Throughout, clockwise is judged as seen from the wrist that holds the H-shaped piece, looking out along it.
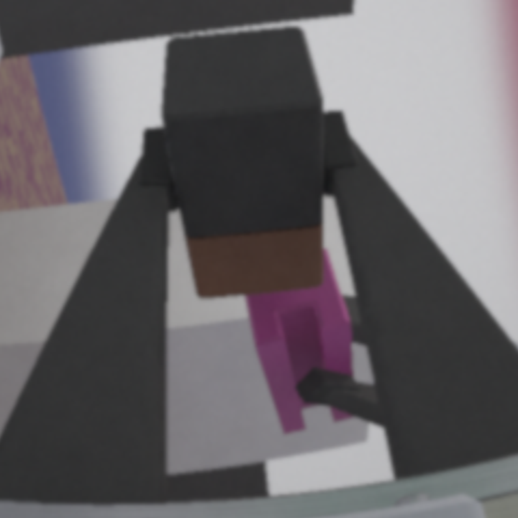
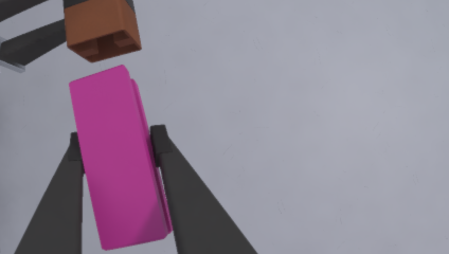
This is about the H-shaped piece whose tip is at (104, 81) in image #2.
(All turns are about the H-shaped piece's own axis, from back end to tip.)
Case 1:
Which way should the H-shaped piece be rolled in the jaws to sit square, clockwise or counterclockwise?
clockwise
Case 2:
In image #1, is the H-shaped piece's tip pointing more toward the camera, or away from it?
toward
